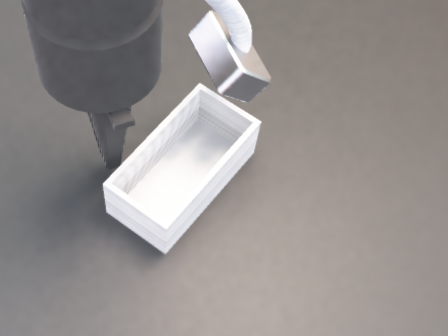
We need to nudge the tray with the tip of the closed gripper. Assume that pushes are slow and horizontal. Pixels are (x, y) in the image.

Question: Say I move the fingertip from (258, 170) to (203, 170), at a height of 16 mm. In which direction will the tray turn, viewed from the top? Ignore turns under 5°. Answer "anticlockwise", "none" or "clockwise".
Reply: anticlockwise
